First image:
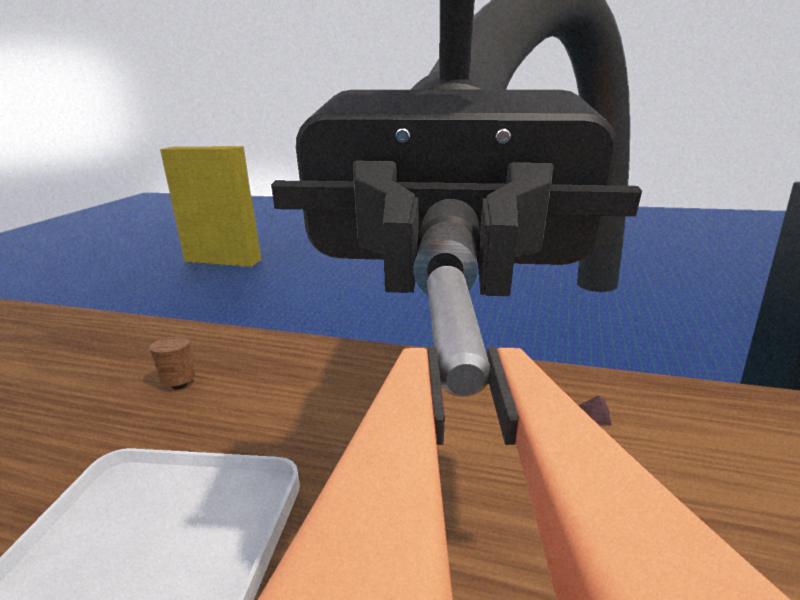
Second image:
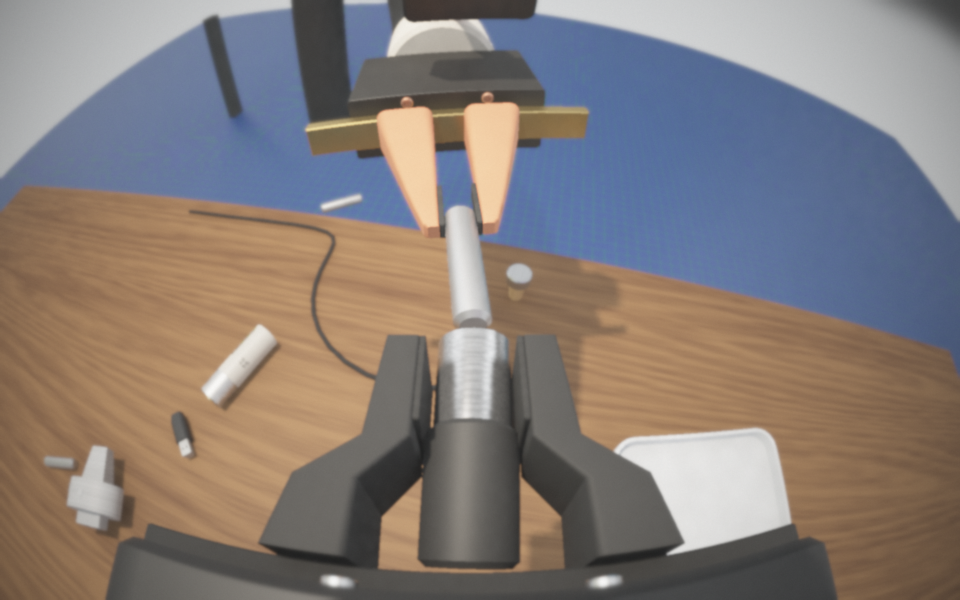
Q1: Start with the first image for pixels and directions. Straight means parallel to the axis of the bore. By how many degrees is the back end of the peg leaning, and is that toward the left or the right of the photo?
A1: 7°, toward the right.
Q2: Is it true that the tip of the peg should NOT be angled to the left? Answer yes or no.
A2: yes
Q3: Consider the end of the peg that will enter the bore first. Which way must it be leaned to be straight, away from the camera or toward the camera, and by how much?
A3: Away from the camera, 4°
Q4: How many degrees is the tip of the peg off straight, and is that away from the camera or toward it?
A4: 4°, toward the camera
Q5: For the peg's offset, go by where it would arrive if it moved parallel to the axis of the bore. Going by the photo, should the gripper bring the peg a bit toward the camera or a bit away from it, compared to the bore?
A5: A bit toward the camera, 0.7 mm.
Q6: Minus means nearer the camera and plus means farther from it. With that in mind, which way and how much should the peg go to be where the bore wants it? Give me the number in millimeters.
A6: -0.7 mm
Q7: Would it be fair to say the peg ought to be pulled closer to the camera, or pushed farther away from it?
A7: pulled
